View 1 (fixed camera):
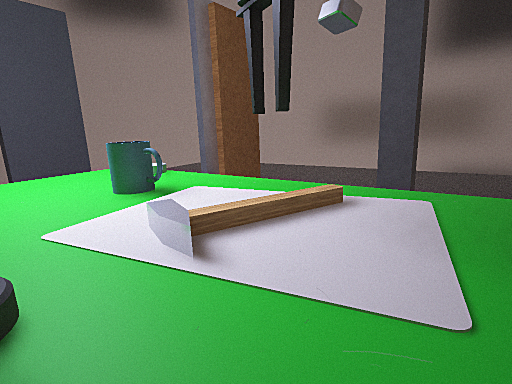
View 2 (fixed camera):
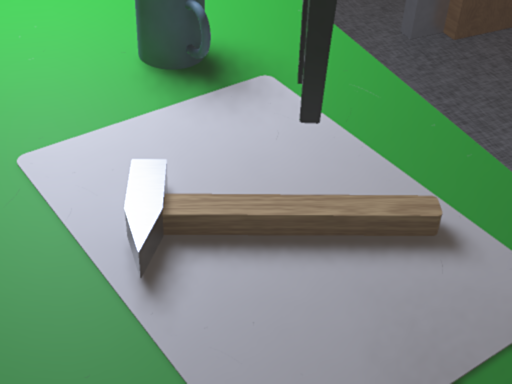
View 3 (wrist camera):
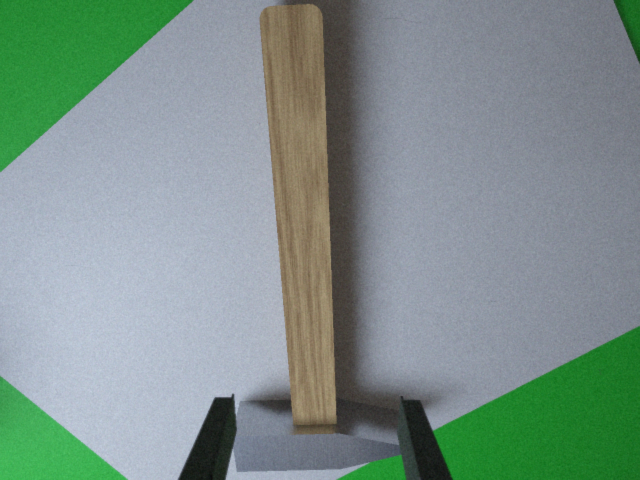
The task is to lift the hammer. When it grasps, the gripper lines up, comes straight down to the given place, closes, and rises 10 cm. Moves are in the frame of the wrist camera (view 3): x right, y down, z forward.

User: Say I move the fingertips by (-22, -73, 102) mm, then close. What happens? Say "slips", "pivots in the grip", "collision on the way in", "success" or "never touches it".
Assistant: collision on the way in

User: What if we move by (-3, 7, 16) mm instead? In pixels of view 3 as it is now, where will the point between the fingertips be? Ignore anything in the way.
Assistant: (309, 416)
